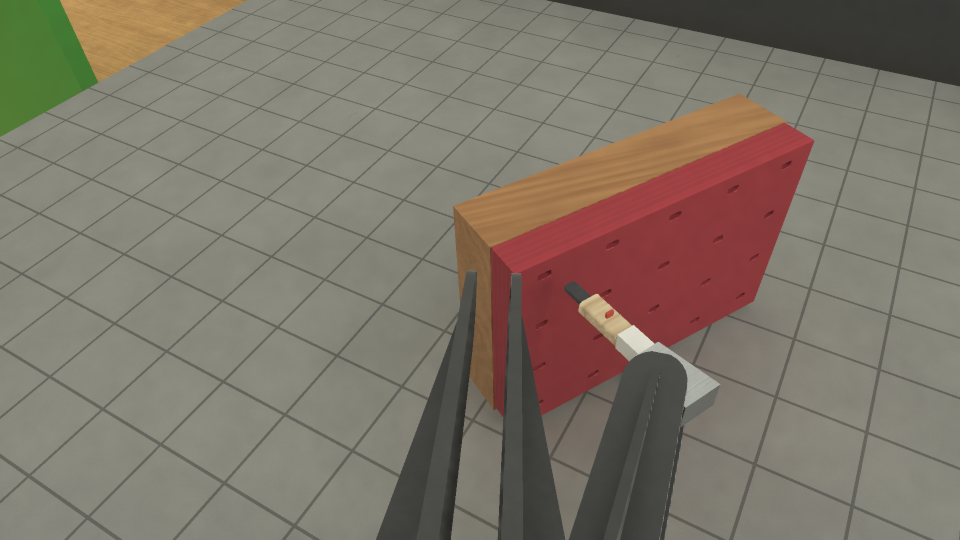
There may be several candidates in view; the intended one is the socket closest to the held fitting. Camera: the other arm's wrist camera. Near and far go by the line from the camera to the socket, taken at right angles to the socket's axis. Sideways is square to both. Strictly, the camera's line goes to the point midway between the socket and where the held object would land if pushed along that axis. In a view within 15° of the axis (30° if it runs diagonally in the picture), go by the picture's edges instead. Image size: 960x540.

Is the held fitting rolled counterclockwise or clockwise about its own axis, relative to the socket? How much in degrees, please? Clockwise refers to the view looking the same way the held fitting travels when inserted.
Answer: Hard to tell from this view: somewhere between 12° clockwise and 18° counterclockwise. A closer look or another angle would help.
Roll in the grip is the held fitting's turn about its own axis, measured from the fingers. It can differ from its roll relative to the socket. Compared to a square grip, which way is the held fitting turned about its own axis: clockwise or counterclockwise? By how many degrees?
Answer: Hard to tell from this view: somewhere between 39° clockwise and 9° clockwise. A closer look or another angle would help.
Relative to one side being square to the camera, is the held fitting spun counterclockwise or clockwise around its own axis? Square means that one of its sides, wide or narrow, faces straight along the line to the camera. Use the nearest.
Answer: Clockwise
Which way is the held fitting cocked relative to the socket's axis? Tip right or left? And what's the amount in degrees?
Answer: Left, 3°
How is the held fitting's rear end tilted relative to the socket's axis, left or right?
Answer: Right
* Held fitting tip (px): x=568, y=284
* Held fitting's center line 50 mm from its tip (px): x=655, y=364
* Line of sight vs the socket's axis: 56°
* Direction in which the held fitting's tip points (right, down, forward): [-0.55, -0.57, 0.61]
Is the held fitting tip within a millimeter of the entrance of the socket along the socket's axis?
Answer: No
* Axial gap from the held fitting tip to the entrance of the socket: 10.6 mm
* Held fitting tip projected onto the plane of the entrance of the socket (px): x=553, y=269
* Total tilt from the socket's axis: 3°
